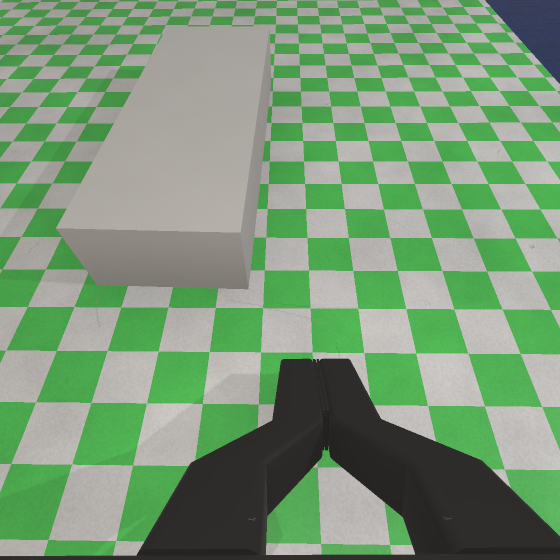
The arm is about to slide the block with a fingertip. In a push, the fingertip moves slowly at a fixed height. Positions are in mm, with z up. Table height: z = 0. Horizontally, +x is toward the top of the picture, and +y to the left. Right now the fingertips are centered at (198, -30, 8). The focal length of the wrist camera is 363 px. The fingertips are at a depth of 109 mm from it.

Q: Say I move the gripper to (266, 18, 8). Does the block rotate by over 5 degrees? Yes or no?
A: Yes

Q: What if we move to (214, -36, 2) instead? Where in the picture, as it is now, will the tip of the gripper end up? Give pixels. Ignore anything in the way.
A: (330, 339)

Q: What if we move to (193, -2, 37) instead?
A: (203, 352)
